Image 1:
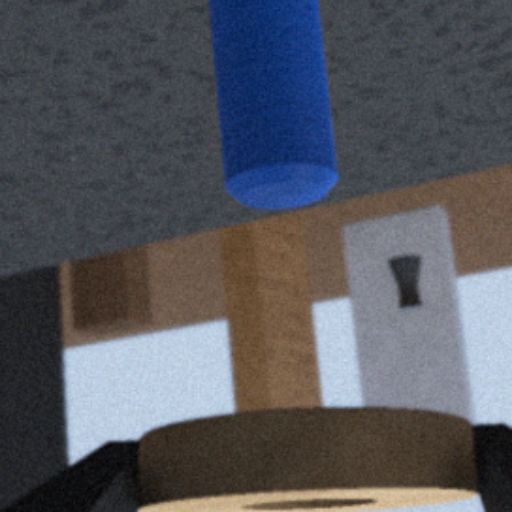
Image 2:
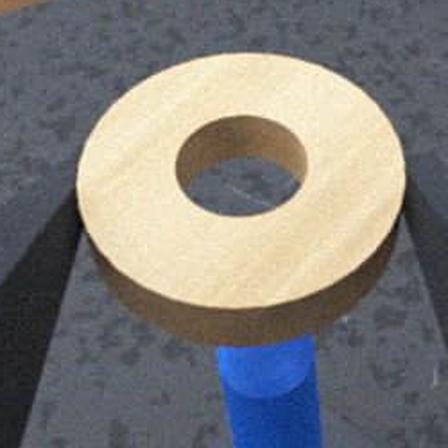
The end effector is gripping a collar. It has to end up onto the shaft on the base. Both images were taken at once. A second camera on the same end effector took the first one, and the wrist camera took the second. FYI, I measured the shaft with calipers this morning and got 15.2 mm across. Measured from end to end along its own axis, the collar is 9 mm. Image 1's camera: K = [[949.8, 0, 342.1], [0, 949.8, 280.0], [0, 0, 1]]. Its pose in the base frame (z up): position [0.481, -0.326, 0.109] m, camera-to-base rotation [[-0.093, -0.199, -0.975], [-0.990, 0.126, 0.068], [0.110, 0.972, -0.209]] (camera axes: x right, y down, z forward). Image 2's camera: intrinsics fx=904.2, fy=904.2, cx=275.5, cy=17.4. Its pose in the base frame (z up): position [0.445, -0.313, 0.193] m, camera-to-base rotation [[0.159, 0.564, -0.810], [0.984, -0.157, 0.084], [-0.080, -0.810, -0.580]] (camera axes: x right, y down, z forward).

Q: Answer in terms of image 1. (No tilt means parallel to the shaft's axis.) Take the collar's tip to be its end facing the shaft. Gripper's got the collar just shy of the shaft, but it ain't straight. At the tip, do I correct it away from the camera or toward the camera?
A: Toward
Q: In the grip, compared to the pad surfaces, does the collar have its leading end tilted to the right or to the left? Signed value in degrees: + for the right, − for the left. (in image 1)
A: 0
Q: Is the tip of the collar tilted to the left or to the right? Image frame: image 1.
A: The tip is tilted to the right.
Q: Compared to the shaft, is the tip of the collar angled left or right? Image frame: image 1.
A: Right.
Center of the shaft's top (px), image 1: (282, 195)
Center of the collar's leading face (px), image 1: (307, 434)
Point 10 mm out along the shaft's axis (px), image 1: (290, 268)
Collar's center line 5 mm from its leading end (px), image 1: (308, 474)
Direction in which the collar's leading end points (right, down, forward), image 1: [-0.05, -0.96, 0.29]
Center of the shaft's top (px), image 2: (264, 346)
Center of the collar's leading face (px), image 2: (243, 206)
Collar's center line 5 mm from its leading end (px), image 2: (242, 182)
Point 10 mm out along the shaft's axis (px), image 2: (258, 306)
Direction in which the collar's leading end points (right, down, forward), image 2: [0.01, 0.76, 0.65]
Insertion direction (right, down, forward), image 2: [0.08, 0.81, 0.58]
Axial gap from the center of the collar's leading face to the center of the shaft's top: 31.8 mm
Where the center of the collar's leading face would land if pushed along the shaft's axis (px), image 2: (264, 347)
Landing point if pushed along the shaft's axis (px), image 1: (282, 195)
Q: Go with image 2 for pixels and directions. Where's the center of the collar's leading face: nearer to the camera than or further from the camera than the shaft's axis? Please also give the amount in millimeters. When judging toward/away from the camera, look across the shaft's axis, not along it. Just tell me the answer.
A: 0.2 mm nearer
